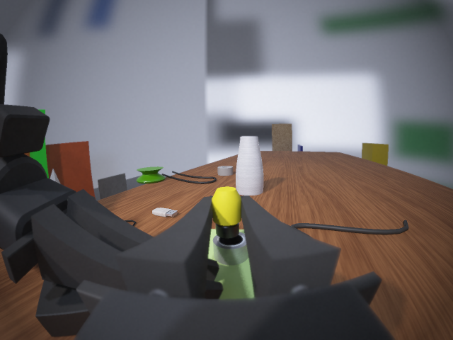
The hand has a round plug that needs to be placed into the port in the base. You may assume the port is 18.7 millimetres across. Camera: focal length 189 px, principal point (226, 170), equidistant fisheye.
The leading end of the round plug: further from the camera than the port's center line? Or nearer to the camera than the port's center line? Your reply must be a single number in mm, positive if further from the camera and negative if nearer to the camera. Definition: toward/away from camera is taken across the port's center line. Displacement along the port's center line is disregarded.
1.9

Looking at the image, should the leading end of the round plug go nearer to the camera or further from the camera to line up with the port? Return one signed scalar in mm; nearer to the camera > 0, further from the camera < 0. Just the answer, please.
1.9

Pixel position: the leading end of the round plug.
(227, 235)

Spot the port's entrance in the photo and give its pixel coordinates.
(230, 239)

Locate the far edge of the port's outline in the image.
(230, 233)

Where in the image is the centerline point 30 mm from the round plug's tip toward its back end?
(226, 199)

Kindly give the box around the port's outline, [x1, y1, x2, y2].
[218, 233, 242, 245]

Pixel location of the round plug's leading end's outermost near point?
(227, 239)

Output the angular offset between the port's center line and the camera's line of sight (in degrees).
60°

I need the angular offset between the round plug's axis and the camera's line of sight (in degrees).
61°

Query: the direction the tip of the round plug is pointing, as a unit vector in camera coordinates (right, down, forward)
[0.03, 0.99, 0.16]

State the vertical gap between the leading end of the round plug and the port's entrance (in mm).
2.5 mm

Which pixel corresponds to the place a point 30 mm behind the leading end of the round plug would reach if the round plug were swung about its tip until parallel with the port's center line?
(226, 199)

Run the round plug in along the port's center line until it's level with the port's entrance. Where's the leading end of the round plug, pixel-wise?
(227, 238)

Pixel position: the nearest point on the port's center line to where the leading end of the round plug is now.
(230, 236)

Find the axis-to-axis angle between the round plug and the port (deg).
0°
